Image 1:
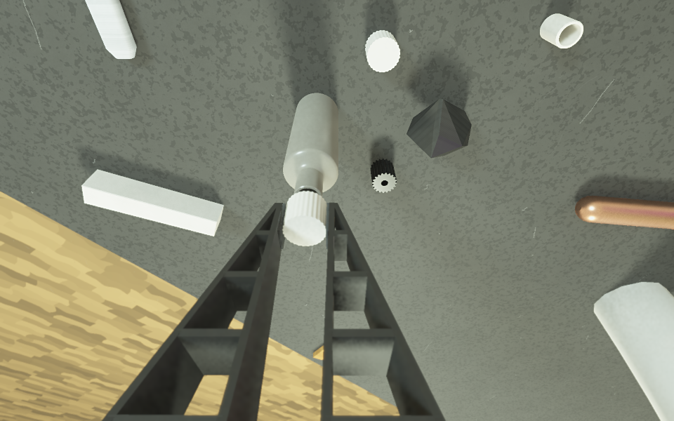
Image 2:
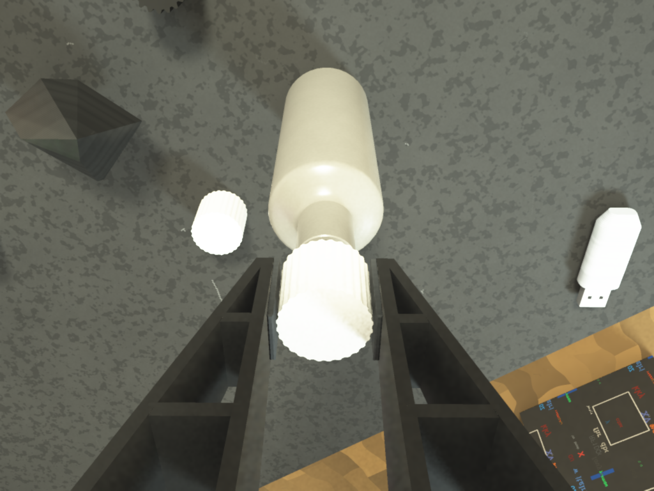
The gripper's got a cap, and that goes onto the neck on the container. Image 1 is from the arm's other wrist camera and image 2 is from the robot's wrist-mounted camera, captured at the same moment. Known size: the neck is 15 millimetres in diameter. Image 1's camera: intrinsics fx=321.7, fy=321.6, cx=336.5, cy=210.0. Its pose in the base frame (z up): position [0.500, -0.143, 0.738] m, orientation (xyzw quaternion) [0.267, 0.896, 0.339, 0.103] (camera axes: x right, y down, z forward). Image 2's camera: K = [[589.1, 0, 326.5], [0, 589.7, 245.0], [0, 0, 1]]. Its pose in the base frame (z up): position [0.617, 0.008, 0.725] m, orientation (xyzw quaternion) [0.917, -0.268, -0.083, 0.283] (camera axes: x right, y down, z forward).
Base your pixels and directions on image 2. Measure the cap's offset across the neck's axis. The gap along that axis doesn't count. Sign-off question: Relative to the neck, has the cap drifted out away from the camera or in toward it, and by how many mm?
In toward the camera, 0.6 mm
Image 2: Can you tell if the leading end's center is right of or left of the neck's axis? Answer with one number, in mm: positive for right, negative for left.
-0.1
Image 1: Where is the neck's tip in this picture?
(307, 197)
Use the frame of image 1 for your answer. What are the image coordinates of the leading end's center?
(307, 206)
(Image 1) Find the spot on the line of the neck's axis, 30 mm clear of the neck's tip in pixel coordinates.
(303, 239)
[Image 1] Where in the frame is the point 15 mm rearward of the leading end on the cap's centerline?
(304, 227)
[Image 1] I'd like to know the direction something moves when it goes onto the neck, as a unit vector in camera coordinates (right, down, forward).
[0.00, -0.66, 0.75]
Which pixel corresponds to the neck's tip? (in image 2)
(325, 261)
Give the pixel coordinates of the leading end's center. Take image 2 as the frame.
(325, 275)
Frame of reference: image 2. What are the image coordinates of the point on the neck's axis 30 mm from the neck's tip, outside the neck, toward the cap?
(325, 348)
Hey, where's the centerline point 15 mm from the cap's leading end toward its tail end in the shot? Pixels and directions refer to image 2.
(324, 318)
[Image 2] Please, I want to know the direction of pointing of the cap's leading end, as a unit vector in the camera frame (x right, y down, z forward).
[0.00, -0.56, 0.83]
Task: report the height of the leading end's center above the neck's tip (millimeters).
6.8 mm
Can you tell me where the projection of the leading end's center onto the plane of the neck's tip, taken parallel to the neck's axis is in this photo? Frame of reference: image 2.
(325, 258)
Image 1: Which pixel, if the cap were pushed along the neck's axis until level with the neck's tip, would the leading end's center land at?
(308, 198)
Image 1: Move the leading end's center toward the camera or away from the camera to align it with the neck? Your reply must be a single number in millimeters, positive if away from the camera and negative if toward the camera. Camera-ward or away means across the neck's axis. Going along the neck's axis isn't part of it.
-0.6
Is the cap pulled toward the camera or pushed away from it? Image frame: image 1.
pushed
